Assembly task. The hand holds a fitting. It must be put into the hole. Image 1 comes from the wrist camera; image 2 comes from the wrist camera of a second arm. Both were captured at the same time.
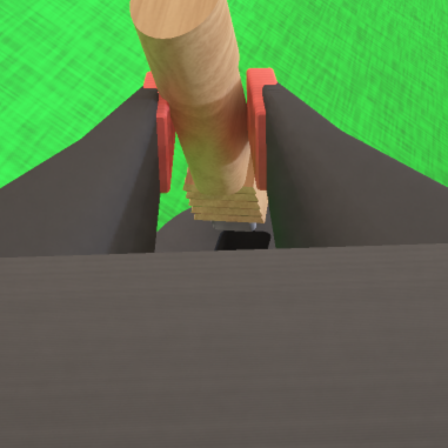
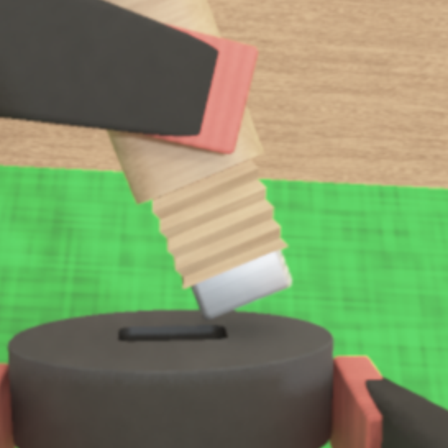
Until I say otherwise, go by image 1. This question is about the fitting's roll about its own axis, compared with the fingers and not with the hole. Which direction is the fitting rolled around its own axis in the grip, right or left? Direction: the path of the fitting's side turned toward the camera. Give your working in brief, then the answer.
Across its tip, its midline runs from [219, 204] to [259, 206]
Square in the fingers, that would run from [218, 208] to [259, 203]
So it's rolled about 12° left
Answer: Left

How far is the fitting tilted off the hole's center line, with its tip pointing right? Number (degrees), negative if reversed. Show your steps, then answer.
Tip at [238, 205]
50 mm back along its center line: [200, 75]
If it were straight, that would be at [220, 24]
The difference has a component of 24.9 px left
At about 4.63 px/mm, that's 24.9 / 4.63 = 5.4 mm
Its tail end leans asin(5.4 / 50) = 6° that way, so its tip points right
Answer: 6

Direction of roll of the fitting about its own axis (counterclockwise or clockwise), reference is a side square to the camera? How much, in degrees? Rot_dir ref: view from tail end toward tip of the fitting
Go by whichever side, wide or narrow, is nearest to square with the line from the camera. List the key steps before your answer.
Across its tip, its midline runs from [219, 204] to [259, 206]
Square to the camera, that would run from [219, 211] to [258, 199]
So it's rolled about 23° clockwise
Answer: Clockwise, 23°

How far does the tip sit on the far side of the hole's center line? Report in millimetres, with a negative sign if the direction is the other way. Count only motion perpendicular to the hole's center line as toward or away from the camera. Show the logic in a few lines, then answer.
Image 1: tip at [238, 205], hole at [240, 252]
Image 2: tip at [246, 298], hole at [172, 333]
Let g be the gap along the axis, d the offset away from image 1's camera, and s the offset to the right in image 1
s ≈ 0.9 mm
In image 1 it looks 11.8 mm out along the axis: 0.78 g + 0.63 d = 11.8
In image 2 it looks 12.4 mm across the axis (right is positive): 0.96 d + 0.27 s = 12.4
Solving: g = 4.9 mm, d = 12.7 mm
Answer: 12.7

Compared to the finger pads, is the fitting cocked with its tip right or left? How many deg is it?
Right, 10°

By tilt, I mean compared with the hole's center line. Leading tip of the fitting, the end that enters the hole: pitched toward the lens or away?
Away

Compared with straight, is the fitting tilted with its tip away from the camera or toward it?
It's tilted with its tip away from the camera.

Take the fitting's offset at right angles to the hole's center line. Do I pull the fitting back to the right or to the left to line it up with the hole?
left

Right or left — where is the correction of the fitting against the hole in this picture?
Left
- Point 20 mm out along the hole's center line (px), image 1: [233, 185]
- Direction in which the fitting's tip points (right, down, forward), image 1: [0.18, 0.60, 0.78]
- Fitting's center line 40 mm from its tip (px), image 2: [154, 63]
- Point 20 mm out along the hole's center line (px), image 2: [170, 209]
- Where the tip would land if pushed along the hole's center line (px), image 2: [246, 328]
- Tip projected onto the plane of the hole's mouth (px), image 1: [240, 221]
